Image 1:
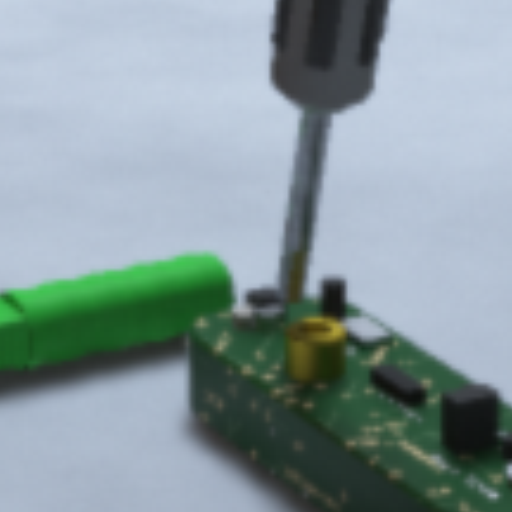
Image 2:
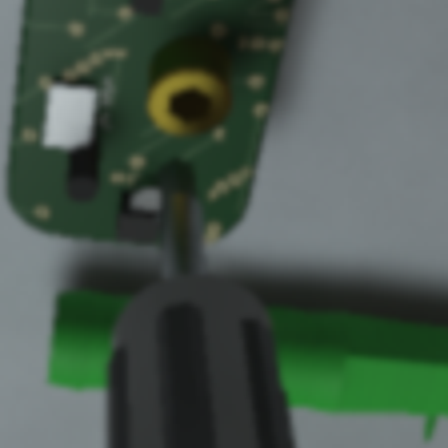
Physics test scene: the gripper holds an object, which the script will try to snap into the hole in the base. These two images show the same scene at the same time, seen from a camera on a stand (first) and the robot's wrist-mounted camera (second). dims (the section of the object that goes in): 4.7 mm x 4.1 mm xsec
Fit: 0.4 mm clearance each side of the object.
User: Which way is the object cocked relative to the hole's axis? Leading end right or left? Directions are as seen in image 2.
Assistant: Left
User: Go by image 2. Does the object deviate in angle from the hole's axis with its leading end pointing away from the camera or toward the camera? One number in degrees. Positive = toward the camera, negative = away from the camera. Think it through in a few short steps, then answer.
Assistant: If it were straight, the object would be seen about 39° from end-on
It's seen about 25° from end-on
Its tail end leans 39 - 25 = 14° toward the camera, so its leading end points away from the camera
=> -14
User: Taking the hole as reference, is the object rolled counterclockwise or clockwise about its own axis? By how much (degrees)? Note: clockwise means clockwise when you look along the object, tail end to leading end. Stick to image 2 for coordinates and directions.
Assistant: Hard to tell from this view: somewhere between 6 deg counterclockwise and 34 deg counterclockwise. A closer look or another angle would help.
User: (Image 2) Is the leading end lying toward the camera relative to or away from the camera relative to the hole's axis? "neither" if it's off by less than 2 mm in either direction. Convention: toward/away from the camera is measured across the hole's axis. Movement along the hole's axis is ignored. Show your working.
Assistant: Image 2: leading end at [176, 174], hole at [189, 105]
Image 1: leading end at [289, 297], hole at [315, 329]
Let g be the gap along the axis, d the offset away from image 2's camera, and s the offset to the right in image 2
s ≈ -1.2 mm
In image 2 it looks 7.8 mm out along the axis: 0.61 g + 0.79 d = 7.8
In image 1 it looks 4.7 mm out along the axis: 0.93 g + 0.3 d - 0.23 s = 4.7
Solving: g = 2.1 mm, d = 8.3 mm
=> Away
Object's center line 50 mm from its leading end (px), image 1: [330, 16]
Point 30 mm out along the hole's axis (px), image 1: [318, 140]
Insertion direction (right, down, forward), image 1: [0.00, 0.97, 0.23]
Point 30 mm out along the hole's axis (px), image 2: [185, 287]
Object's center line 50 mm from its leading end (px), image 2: [197, 403]
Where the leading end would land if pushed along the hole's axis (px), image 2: [176, 162]
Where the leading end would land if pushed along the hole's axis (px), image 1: [289, 310]
